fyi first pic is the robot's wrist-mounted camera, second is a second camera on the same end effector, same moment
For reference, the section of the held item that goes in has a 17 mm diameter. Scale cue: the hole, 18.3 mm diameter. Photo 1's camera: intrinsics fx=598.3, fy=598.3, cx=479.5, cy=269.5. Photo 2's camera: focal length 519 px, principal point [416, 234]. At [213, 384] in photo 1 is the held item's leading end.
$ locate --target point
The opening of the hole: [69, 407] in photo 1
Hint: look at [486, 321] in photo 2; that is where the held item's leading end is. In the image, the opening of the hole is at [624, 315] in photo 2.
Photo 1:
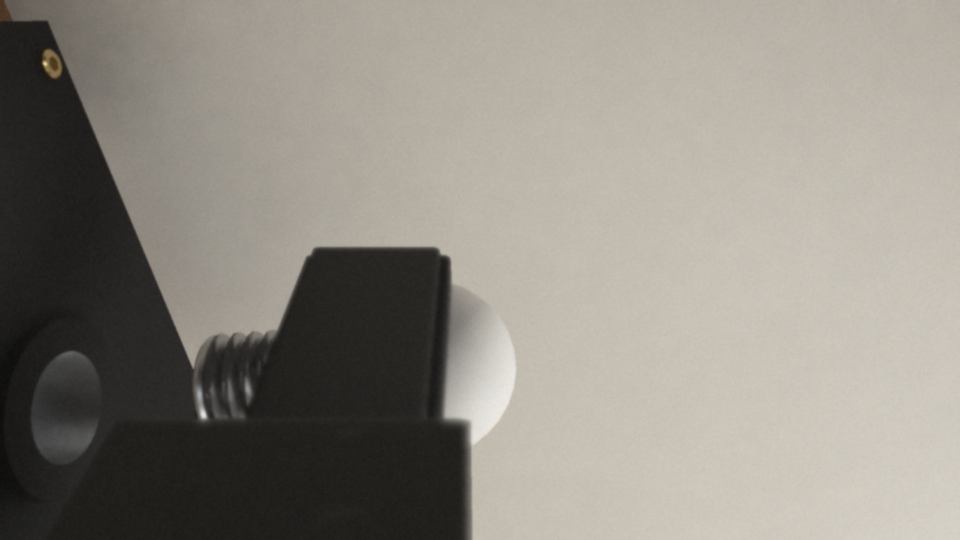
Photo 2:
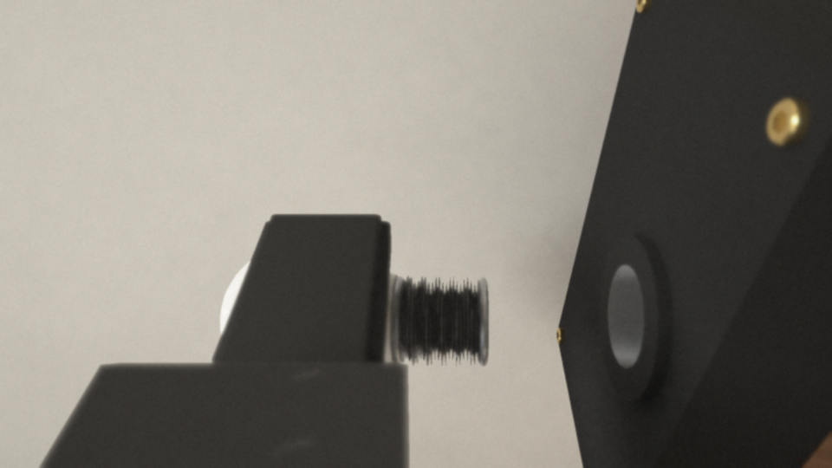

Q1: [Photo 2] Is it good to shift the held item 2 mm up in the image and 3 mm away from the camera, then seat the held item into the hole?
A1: Not yet. That move goes the wrong way. Tilt the held item's tail end 2° towards the camera, pivoting on its leading end. Move the held item 2 mm up in the image and 3 mm towards the camera. Then push it straight in.
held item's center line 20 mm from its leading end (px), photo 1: [335, 374]
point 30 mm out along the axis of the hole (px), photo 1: [253, 397]
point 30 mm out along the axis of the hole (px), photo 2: [456, 307]
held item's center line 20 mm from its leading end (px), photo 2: [380, 319]
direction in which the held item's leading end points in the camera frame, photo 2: [1.00, 0.01, -0.08]
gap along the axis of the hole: 24 mm
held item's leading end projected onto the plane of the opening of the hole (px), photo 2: [619, 327]
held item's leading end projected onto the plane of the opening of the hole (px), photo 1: [61, 392]
